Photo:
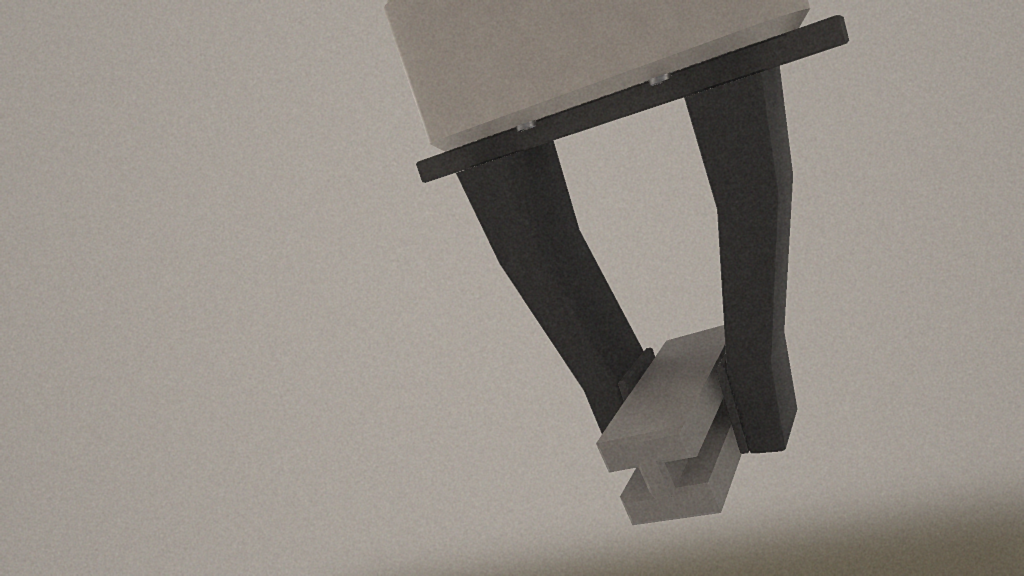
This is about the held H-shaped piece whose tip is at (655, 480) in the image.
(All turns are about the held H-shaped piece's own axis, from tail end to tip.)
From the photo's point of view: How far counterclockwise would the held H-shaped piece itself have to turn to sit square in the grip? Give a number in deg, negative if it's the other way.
-6
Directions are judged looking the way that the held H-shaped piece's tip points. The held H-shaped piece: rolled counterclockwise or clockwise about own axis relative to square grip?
Clockwise
